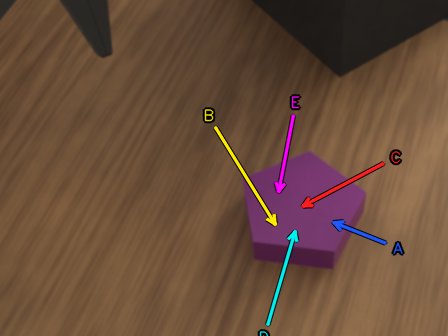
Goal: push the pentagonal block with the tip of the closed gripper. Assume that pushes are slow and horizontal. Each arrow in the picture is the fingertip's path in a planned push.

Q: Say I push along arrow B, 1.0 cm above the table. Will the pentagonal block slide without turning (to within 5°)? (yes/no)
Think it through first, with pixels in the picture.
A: The push goes from [215, 127] to [275, 224].
In the picture, it goes mostly down.
The center of mass is at [301, 210].
The push's line passes left of the center of mass.
Pushing down, left of the center of mass, turns it counterclockwise.
Answer: no
